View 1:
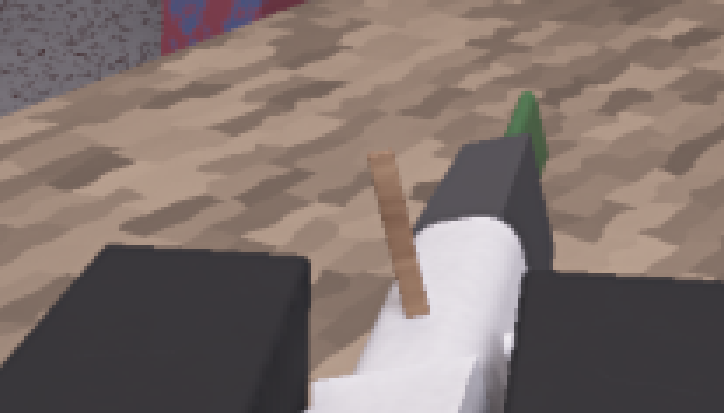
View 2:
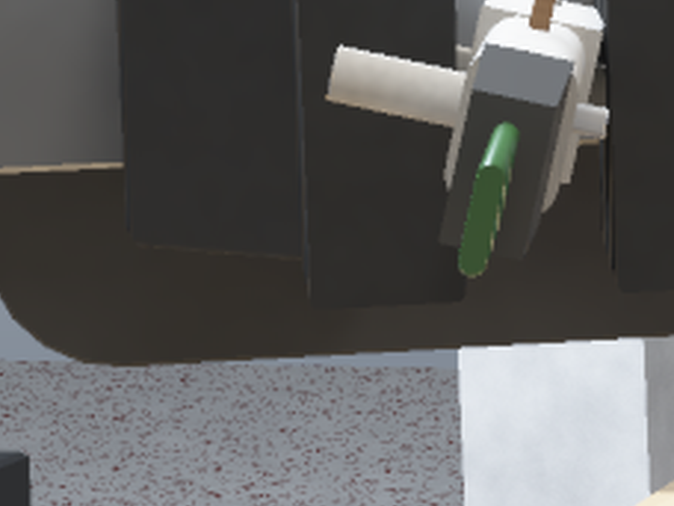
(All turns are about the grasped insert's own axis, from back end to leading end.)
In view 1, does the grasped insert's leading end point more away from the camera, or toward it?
Away
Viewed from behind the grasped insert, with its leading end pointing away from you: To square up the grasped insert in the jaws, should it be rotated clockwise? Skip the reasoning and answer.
Yes
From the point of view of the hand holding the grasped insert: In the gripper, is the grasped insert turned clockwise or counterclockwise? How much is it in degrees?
Counterclockwise, 14.7°
